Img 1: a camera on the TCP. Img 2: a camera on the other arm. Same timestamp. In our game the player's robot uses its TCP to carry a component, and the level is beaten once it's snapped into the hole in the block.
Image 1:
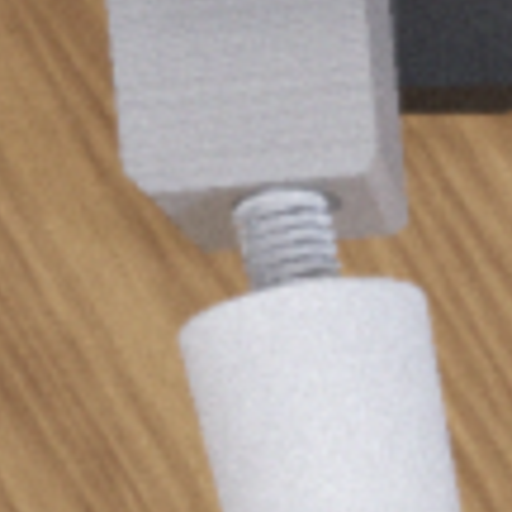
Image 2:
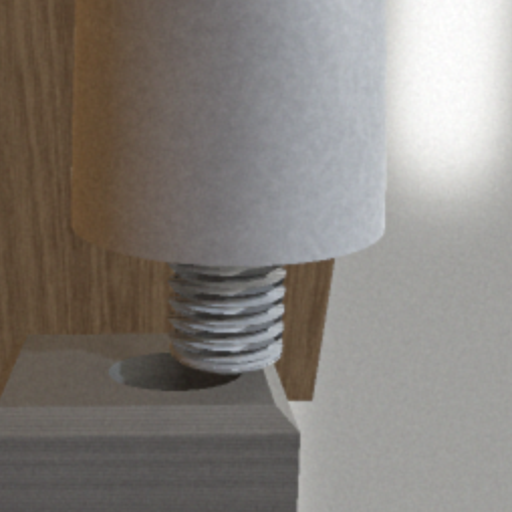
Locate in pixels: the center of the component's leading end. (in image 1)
(279, 207)

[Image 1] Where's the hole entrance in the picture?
(287, 205)

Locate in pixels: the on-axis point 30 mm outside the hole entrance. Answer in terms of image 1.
(314, 488)

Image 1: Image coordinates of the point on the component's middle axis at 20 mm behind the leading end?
(320, 398)

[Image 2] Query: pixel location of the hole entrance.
(175, 370)

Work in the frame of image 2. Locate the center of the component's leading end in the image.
(225, 352)

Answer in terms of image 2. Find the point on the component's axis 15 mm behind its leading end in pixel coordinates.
(228, 180)

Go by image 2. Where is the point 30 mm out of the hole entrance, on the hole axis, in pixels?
(173, 14)

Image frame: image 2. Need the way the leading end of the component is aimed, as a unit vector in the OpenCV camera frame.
[0.00, 0.91, 0.41]

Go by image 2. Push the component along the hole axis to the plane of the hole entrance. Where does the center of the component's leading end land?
(225, 369)

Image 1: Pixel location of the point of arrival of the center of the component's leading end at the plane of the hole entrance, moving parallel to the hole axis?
(278, 192)

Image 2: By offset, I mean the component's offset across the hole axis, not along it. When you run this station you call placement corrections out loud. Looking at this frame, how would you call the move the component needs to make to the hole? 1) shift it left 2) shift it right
1

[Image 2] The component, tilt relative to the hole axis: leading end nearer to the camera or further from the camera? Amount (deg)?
7° further

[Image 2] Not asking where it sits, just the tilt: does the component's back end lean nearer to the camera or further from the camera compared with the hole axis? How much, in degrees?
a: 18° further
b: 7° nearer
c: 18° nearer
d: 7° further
b

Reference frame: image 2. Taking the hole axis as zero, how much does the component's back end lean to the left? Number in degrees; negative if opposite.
0

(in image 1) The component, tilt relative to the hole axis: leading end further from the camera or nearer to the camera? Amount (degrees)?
1° further
